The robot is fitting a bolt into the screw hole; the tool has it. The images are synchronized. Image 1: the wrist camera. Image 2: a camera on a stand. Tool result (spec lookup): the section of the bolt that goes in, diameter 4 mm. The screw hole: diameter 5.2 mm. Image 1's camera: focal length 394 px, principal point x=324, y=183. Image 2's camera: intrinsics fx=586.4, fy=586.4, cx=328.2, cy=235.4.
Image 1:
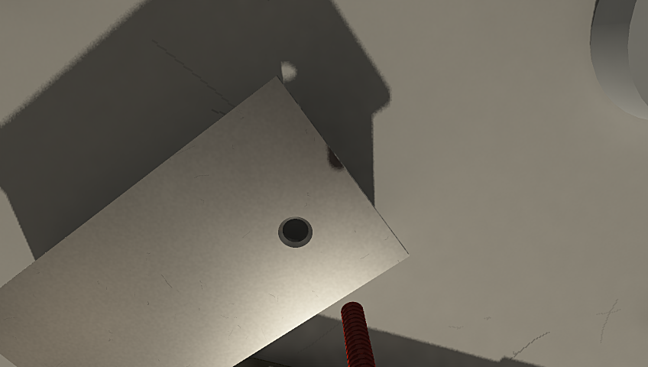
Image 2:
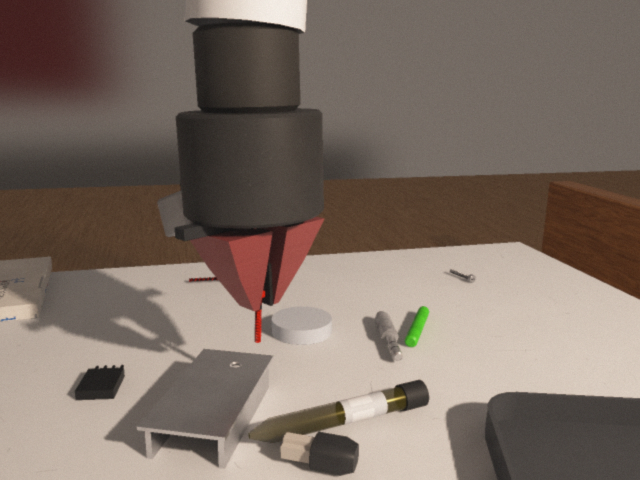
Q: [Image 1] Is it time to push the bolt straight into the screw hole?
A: No. Tilt the bolt's back end 2° nearer to the camera, pivoting on its tip. Shift the bolt 10 mm to the left and 8 mm nearer to the camera. Then slide it straight in.
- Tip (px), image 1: x=352, y=310
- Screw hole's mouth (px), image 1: x=295, y=232
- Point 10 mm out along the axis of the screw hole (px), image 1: x=293, y=258
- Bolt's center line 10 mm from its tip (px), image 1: x=359, y=355
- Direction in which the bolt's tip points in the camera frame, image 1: [-0.05, -0.36, 0.93]
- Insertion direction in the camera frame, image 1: [-0.03, -0.33, 0.94]
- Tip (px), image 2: x=257, y=341
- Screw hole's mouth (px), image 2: x=235, y=364
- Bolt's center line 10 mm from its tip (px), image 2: x=258, y=325
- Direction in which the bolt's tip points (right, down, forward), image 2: [-0.05, 0.96, 0.28]
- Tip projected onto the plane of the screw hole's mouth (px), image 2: x=258, y=363
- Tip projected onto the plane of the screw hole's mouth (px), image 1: x=345, y=266
